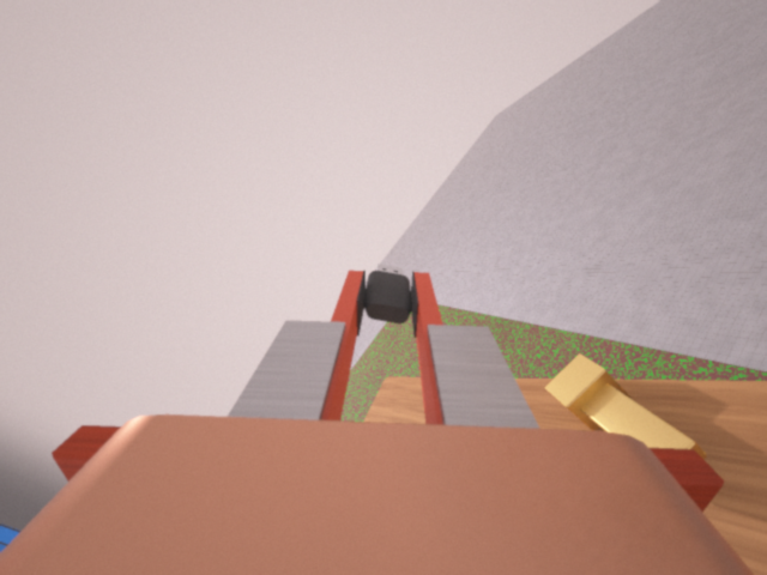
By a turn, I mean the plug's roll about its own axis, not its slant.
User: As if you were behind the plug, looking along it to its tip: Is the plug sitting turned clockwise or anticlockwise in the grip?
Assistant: clockwise

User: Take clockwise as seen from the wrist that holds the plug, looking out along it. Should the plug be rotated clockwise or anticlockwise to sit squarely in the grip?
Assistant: anticlockwise
